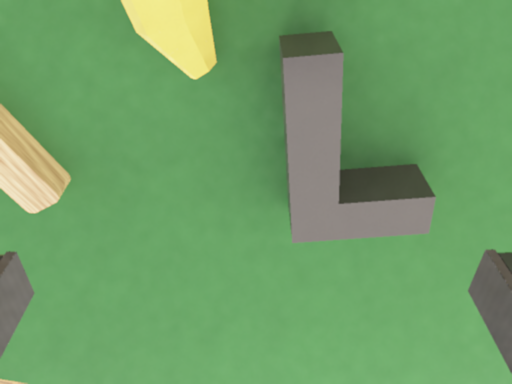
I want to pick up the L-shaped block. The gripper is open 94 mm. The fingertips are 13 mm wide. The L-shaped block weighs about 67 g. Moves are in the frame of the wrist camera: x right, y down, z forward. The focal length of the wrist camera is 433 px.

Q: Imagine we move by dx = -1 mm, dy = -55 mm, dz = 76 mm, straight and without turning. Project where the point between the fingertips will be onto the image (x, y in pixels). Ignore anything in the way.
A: [251, 93]

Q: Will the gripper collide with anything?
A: No.

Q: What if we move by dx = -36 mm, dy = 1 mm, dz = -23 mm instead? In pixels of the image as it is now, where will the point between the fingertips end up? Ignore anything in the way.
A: [22, 307]
